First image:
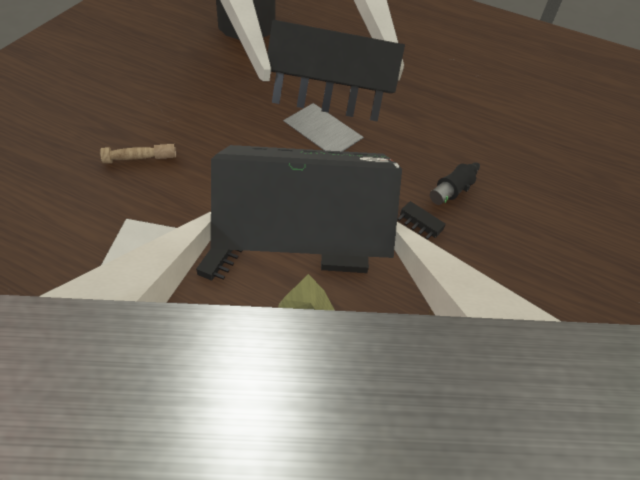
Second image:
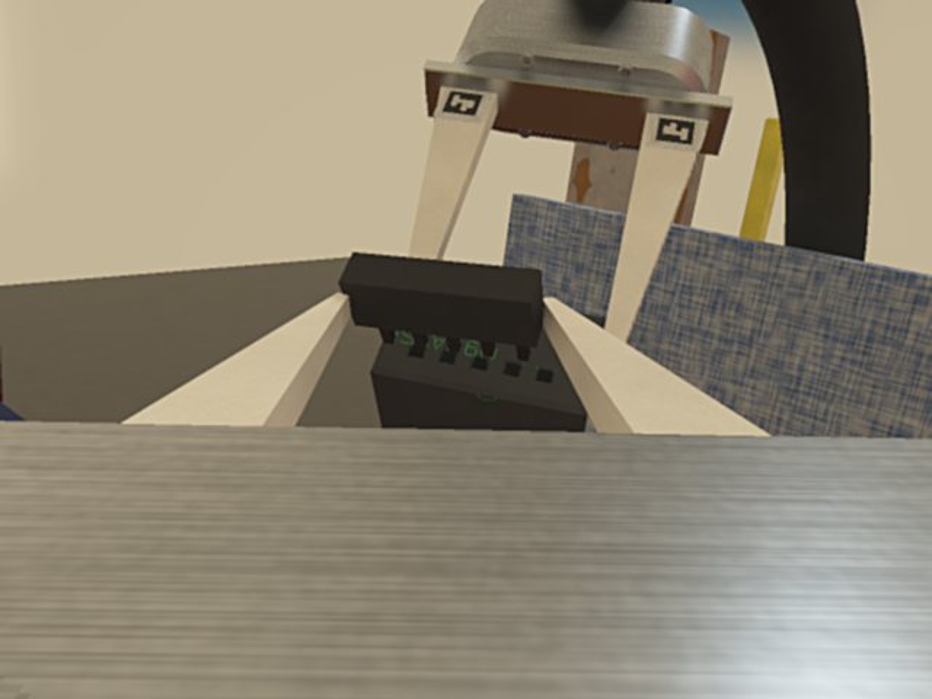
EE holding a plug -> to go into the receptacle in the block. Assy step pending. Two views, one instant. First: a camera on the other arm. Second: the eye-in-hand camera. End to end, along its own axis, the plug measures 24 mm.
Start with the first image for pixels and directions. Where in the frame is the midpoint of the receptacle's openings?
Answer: (310, 151)

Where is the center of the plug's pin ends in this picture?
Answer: (324, 112)

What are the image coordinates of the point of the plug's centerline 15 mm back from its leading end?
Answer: (333, 64)

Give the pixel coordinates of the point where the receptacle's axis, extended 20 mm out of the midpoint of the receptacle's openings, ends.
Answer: (313, 86)

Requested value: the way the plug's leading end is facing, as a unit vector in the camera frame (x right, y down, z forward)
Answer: [-0.17, 0.96, 0.23]

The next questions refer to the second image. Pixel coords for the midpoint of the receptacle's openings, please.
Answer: (479, 362)

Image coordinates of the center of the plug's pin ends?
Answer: (455, 347)

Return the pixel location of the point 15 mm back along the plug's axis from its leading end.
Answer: (444, 304)

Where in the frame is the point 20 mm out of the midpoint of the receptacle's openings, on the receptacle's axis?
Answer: (478, 309)

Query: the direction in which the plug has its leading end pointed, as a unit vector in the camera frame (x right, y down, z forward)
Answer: [0.15, 0.61, 0.78]

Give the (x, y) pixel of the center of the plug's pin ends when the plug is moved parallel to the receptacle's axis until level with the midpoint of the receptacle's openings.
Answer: (457, 379)

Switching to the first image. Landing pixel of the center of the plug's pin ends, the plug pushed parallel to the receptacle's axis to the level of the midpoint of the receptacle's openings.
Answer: (322, 150)

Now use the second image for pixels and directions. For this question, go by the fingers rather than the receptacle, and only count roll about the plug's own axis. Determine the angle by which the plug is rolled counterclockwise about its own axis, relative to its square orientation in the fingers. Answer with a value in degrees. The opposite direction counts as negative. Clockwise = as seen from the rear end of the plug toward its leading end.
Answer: -15

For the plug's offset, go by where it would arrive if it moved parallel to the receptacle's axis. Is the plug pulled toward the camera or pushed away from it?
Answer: pulled

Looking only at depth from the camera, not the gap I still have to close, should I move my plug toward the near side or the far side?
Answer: Toward the far side.

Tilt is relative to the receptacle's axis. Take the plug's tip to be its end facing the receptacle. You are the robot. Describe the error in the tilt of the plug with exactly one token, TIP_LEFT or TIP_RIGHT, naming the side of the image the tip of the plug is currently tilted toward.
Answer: TIP_RIGHT
